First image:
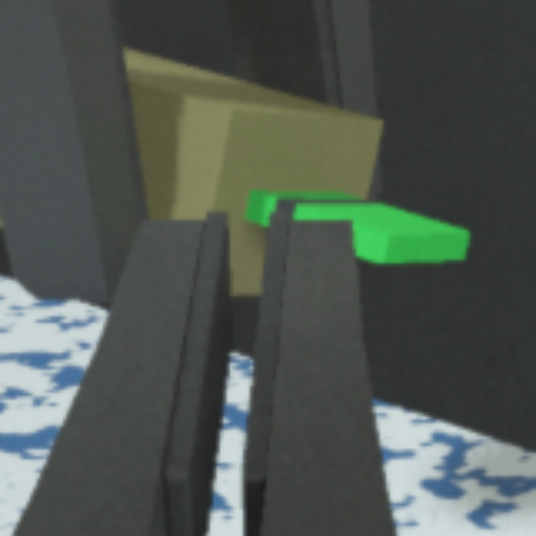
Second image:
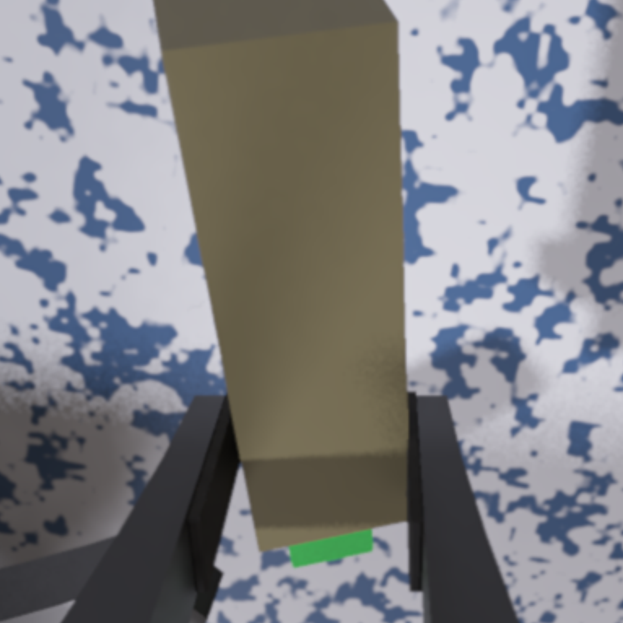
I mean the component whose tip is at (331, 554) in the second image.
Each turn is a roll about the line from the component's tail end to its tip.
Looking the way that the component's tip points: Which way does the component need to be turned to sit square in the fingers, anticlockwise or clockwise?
clockwise
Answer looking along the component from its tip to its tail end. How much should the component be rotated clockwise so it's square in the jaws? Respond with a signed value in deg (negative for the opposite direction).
-13.6
